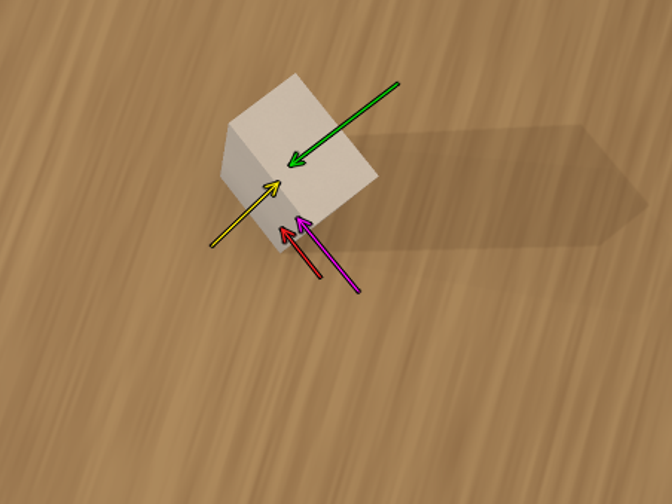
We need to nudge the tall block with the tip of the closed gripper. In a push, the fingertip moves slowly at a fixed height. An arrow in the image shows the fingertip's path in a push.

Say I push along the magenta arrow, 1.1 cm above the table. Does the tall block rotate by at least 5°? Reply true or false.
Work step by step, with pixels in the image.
The push goes from (358, 291) to (298, 218).
In the image, it goes mostly up.
The center of mass is at (286, 176). Projected to the push's height, it's at (276, 192).
The push's line passes through the center of mass.
Pushing up, through the center of mass, slides it with almost no turn.
Answer: false
